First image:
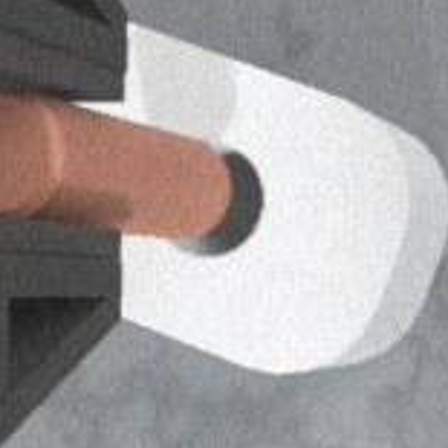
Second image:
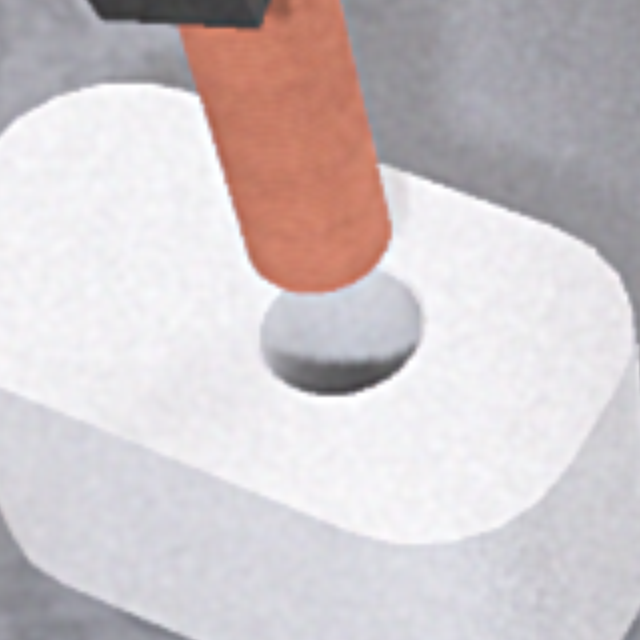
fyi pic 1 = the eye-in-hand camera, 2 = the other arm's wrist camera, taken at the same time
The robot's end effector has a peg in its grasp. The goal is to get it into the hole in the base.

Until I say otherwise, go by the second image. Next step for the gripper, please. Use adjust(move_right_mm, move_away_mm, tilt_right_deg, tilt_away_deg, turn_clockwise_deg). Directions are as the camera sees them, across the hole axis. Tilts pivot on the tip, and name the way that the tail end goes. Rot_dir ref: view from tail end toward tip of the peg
adjust(-0.2, -0.5, 0, 0, 0)
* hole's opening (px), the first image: [207, 199]
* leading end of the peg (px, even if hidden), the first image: [183, 188]
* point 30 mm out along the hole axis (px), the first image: [103, 178]
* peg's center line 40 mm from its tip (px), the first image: [19, 157]
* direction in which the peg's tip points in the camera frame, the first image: [0.27, -0.02, 0.96]
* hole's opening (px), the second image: [340, 326]
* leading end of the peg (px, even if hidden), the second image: [320, 242]
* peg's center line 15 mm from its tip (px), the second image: [276, 76]
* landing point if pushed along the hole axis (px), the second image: [341, 319]
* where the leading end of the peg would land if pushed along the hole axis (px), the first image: [207, 193]
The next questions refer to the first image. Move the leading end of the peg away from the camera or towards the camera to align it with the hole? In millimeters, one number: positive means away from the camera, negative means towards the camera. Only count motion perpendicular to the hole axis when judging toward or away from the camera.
0
